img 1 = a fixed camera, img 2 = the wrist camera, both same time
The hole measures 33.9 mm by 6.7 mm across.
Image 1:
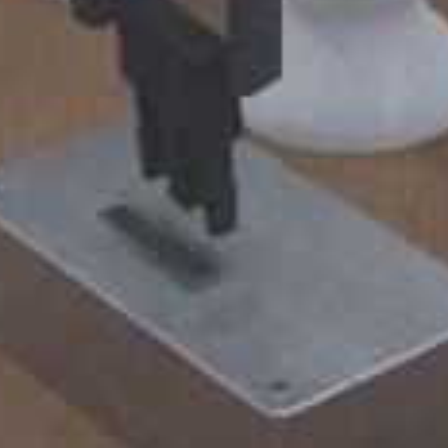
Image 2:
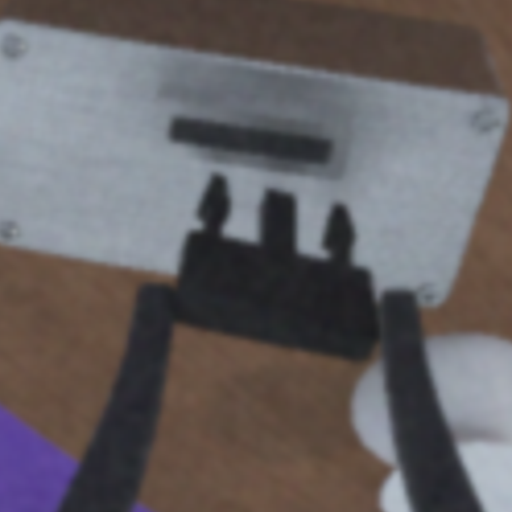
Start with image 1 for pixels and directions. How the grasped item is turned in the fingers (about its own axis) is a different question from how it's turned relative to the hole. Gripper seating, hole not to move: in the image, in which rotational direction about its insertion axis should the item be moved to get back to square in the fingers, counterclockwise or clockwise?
Counterclockwise
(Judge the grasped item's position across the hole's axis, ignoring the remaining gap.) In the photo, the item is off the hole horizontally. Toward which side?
The right side
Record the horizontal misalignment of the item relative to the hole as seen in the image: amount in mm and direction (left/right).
6.6 mm right
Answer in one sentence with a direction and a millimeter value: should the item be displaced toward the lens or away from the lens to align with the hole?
It should be displaced 14.4 mm toward the lens.
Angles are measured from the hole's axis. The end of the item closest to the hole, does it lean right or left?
It leans right.
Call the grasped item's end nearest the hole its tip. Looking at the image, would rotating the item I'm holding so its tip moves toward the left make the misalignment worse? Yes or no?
No
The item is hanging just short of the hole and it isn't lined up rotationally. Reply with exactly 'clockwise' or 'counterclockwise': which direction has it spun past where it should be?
clockwise
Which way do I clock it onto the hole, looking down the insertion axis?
Counterclockwise
